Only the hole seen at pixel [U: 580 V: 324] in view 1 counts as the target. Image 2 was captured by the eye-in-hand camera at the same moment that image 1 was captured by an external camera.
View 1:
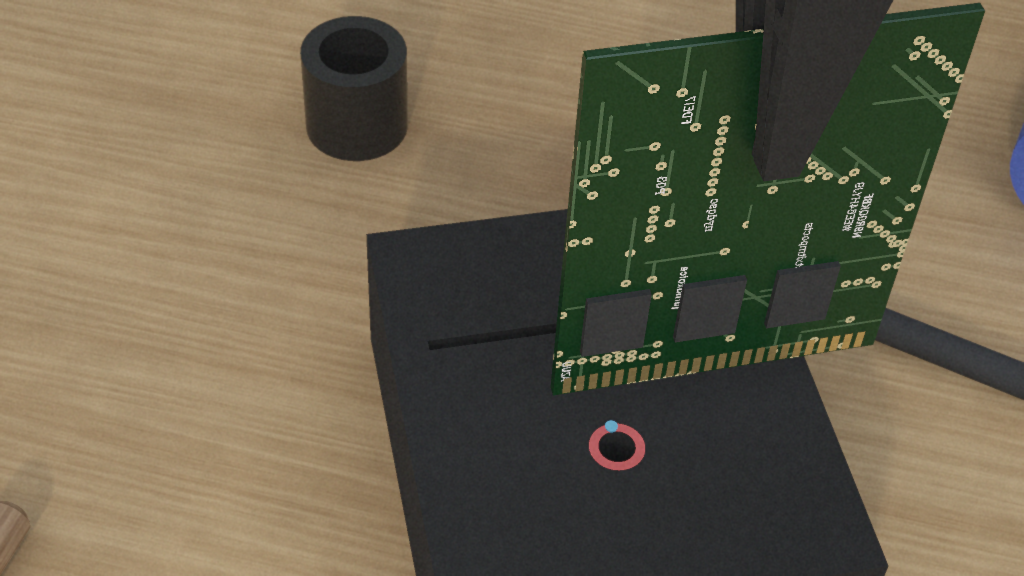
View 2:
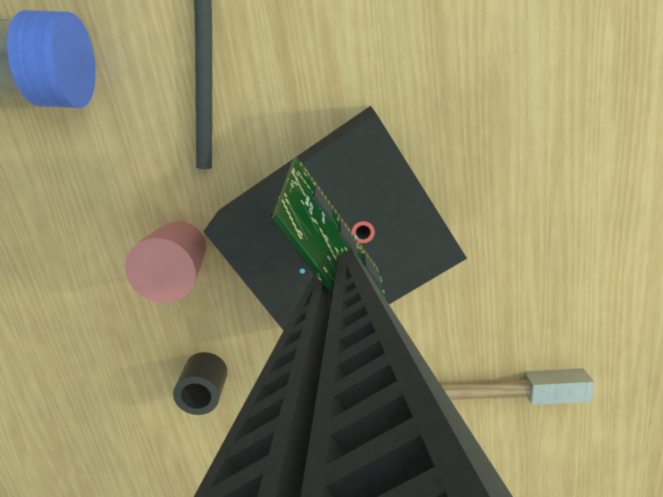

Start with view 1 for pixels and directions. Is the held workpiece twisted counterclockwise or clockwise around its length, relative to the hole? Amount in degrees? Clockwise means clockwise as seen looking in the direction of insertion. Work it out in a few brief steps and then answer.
Across its leading end, its midline runs from (555, 391) to (867, 342)
Matched to the hole, that would run from (554, 389) to (868, 344)
So it's rolled about 1° counterclockwise
Answer: Counterclockwise, 1°

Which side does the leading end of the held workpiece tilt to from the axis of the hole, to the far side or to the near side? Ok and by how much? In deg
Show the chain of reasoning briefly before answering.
If it were straight, the held workpiece would be seen about 39° from end-on
It's seen about 39° from end-on
Its tail end leans 39 - 39 = 0°
Answer: 0°

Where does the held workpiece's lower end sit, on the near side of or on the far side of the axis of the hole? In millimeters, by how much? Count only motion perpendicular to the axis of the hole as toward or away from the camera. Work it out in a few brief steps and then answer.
View 1: leading end at (714, 366), hole at (580, 324)
View 2: leading end at (338, 216), hole at (310, 265)
Let g be the gap along the axis, d the offset away from view 1's camera, and s the offset to the right in view 1
s ≈ 21.8 mm
In view 1 it looks -4.0 mm out along the axis: 0.63 g + 0.77 d - 0.05 s = -4.0
In view 2 it looks 7.9 mm across the axis (right is positive): -0.95 d - 0.31 s = 7.9
Solving: g = 14.2 mm, d = -15.4 mm
Answer: Near side, 15.4 mm

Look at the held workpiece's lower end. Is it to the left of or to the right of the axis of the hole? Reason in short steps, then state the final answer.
Leading end at (714, 366), hole at (580, 324)
Gap along the axis ≈ 14.5 mm
Pushed straight in, it lands at (701, 422)
Its miss has a component of 135.2 px right
Scale that way ≈ 6.2 px/mm
Offset = 135.2 / 6.2 = 21.8 mm
Answer: Right
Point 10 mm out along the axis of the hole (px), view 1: (585, 285)
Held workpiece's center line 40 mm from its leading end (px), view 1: (754, 183)
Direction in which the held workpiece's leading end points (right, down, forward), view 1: [-0.04, 0.65, 0.76]
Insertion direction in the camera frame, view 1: [-0.04, 0.65, 0.76]
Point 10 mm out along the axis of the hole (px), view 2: (309, 275)
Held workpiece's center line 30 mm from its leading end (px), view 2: (339, 246)
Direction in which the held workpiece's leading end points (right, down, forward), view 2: [0.00, -0.36, 0.93]
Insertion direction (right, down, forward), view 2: [0.00, -0.36, 0.93]
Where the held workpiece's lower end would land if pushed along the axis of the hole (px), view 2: (337, 205)
